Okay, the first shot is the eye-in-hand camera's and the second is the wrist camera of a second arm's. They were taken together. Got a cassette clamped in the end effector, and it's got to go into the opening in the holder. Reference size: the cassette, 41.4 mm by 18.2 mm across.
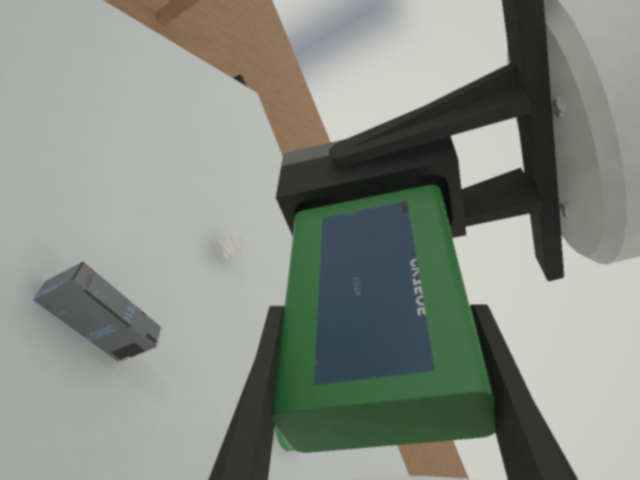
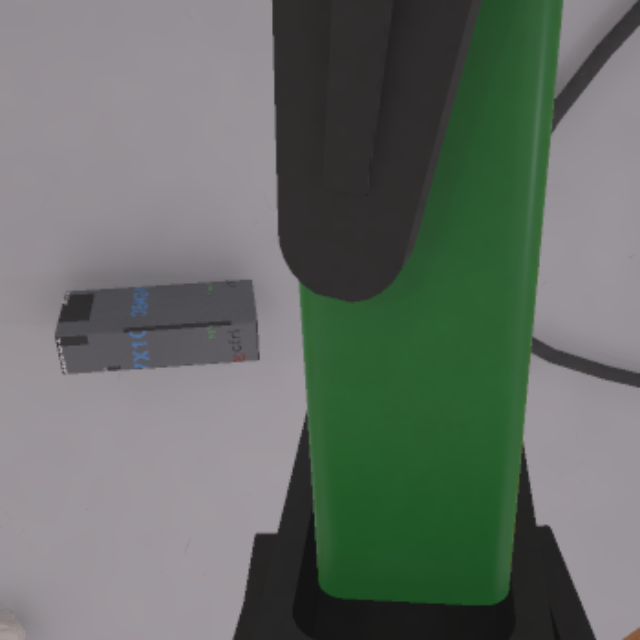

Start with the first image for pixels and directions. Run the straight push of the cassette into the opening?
Yes. It's lined up and straight, so guide it straight in.
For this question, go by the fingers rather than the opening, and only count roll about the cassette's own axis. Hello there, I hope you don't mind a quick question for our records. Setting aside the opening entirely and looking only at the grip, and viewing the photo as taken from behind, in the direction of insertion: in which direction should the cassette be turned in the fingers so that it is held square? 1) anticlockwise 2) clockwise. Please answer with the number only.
2
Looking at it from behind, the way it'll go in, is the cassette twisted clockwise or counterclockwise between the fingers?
counterclockwise
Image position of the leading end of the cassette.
(370, 222)
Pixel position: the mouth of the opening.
(373, 217)
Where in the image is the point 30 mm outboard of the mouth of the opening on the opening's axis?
(379, 294)
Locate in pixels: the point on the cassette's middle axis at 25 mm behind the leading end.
(374, 287)
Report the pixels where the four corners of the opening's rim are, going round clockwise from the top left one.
(289, 204), (447, 171), (454, 229), (311, 255)
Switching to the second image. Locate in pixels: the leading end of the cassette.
(415, 473)
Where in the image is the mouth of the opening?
(407, 500)
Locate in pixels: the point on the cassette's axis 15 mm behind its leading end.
(417, 357)
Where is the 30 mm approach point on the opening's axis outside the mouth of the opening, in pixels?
(409, 253)
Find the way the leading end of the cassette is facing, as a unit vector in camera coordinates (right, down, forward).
[0.07, 0.85, 0.53]
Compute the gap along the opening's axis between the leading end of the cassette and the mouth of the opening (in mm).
3.2
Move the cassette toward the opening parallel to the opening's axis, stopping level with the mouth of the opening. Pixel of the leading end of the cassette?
(415, 496)
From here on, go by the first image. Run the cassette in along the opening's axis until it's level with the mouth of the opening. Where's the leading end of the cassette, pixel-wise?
(369, 215)
